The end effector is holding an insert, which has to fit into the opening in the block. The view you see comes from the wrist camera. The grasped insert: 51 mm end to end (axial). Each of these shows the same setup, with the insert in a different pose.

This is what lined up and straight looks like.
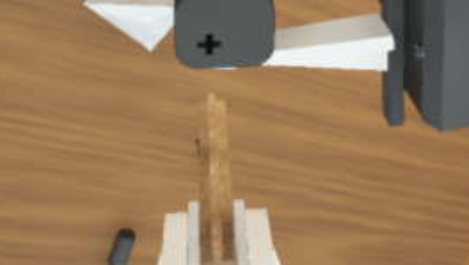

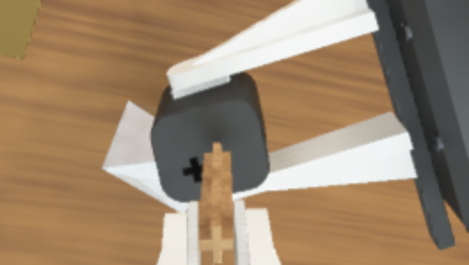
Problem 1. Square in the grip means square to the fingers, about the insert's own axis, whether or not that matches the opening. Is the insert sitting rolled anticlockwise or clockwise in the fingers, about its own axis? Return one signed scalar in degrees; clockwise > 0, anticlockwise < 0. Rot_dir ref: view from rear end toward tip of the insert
-1

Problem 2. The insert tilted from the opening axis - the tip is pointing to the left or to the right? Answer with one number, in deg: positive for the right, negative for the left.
-1

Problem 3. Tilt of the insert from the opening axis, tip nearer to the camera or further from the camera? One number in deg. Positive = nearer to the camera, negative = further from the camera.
-7
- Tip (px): [217, 155]

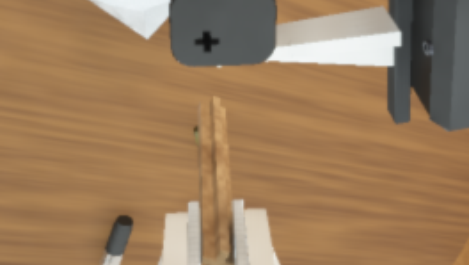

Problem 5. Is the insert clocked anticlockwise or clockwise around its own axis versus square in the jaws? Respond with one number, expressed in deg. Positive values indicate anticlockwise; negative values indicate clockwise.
-24

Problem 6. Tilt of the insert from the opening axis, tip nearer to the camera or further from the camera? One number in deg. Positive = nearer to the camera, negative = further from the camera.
-4
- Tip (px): [211, 106]

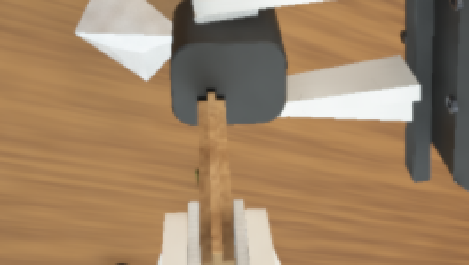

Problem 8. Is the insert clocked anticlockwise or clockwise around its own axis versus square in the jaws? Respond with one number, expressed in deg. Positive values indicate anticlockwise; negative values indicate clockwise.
0

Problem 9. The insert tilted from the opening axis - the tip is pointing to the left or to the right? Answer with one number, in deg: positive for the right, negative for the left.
0

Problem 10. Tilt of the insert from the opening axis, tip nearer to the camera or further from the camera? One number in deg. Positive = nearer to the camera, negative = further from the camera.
0
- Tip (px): [211, 103]

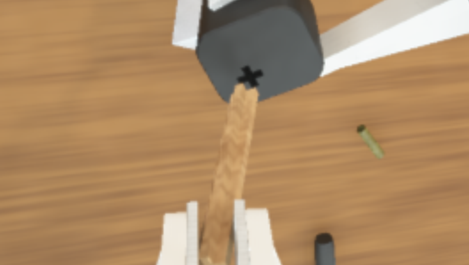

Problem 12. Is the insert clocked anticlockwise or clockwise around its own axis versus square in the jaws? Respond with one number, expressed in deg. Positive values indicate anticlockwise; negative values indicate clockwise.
26

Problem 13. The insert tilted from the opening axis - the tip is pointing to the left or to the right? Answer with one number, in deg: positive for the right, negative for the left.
8

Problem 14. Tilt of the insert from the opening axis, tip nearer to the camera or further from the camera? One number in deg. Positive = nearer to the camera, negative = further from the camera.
3
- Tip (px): [245, 93]

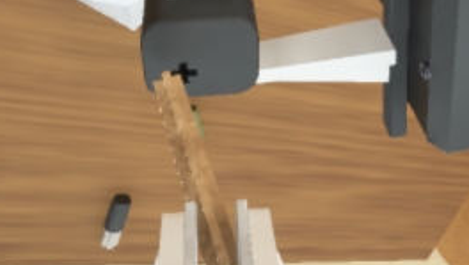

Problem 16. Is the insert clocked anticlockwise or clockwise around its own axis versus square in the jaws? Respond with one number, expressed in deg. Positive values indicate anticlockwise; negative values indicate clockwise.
3

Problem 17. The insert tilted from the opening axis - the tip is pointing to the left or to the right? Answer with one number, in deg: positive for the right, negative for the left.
-15

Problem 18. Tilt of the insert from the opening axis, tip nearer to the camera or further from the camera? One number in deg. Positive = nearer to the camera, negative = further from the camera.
8
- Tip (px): [166, 79]

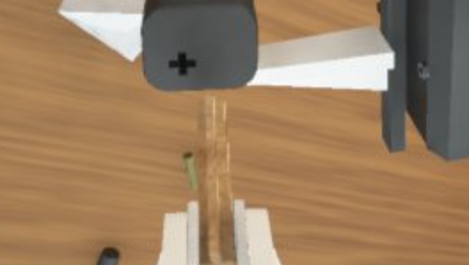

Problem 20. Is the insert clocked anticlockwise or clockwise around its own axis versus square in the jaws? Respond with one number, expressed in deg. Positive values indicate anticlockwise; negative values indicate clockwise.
10

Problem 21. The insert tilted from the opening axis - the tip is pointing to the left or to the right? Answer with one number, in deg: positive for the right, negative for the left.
0

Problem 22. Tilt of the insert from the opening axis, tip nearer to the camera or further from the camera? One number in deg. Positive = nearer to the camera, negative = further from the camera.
0
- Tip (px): [211, 103]
